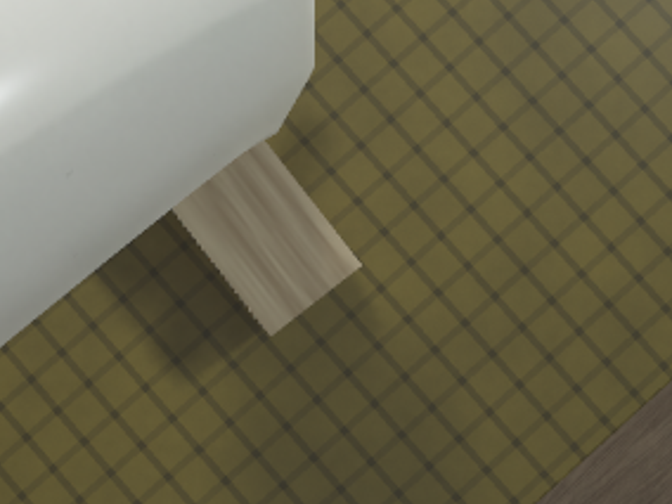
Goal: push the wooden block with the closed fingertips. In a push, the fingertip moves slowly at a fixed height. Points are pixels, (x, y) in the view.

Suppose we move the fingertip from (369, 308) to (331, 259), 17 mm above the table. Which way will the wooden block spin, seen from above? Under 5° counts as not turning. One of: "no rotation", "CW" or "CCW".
CCW
